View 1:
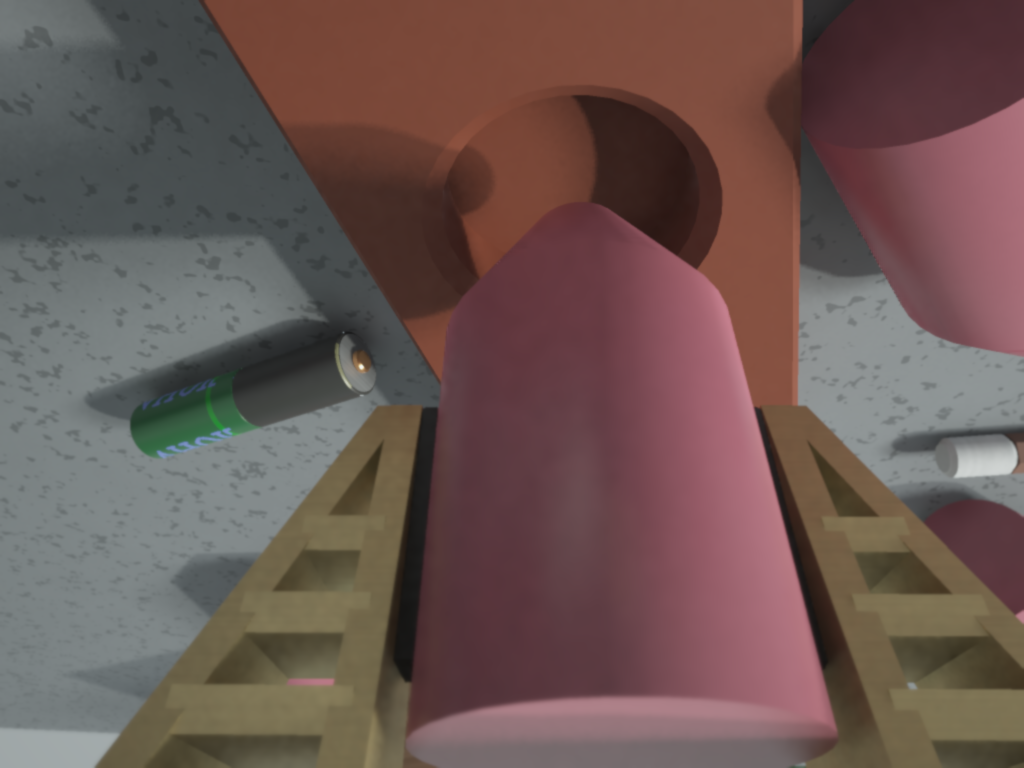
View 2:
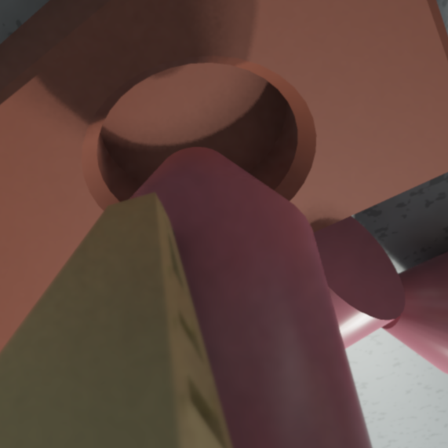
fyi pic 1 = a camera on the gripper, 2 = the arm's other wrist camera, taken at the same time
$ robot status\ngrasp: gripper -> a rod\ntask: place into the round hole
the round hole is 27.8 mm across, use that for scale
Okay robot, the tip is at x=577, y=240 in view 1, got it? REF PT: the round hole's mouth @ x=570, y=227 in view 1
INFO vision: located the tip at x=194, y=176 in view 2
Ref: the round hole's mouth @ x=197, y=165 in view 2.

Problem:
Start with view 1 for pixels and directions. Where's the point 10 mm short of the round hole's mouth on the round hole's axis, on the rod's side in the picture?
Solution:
x=575, y=292
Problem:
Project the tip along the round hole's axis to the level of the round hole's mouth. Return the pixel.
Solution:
x=577, y=233
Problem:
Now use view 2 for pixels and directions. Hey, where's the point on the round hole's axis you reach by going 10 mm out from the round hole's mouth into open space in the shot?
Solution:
x=203, y=216
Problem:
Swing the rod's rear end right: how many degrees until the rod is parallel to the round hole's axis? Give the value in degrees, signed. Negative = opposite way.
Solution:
1
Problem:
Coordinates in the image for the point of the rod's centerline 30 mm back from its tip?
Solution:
x=212, y=370
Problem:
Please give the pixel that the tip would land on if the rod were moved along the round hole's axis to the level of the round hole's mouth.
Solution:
x=193, y=170
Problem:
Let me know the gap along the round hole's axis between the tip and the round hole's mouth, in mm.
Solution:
1 mm
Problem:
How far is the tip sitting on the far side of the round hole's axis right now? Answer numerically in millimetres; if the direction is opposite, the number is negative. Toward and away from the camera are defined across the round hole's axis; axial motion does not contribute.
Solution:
1
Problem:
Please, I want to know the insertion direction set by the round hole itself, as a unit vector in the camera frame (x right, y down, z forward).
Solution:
[-0.01, -0.78, 0.63]
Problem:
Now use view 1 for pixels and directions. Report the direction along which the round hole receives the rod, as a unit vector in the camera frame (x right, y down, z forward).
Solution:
[0.00, -0.77, 0.64]
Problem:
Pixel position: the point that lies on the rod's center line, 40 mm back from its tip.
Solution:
x=605, y=613
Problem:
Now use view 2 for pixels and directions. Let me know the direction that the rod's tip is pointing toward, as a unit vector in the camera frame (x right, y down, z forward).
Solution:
[0.01, -0.78, 0.63]
